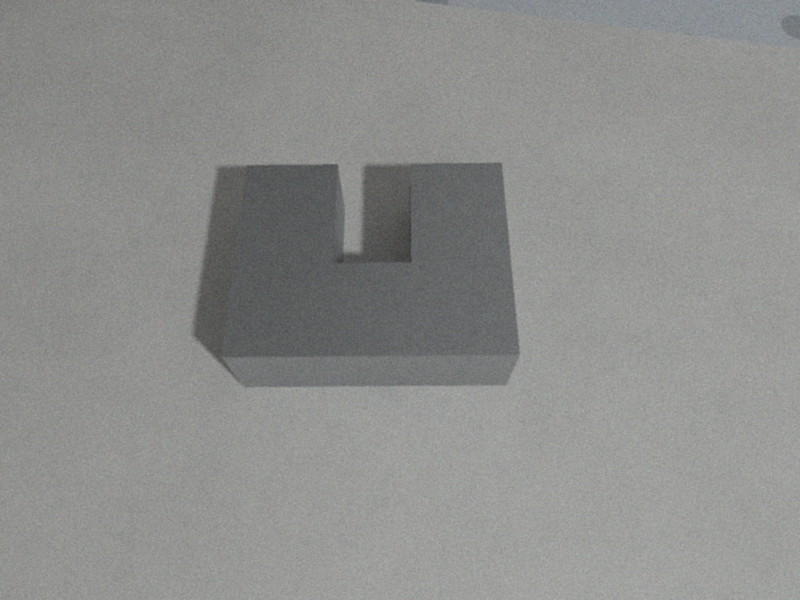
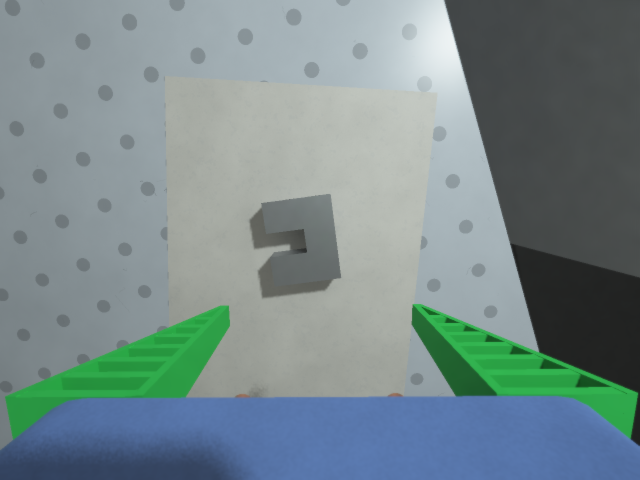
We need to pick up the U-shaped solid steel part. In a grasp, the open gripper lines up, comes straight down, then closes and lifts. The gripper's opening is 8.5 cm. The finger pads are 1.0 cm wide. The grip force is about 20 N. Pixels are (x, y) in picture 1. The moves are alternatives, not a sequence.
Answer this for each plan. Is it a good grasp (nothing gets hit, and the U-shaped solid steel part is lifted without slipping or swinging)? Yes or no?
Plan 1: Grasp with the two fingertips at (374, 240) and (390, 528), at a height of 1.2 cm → Yes
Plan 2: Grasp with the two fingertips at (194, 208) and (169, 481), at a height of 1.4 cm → No
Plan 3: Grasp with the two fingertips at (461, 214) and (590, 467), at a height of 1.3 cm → No
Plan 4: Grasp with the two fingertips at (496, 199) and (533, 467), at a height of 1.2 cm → No
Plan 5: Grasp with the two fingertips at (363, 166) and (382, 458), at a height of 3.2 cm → No
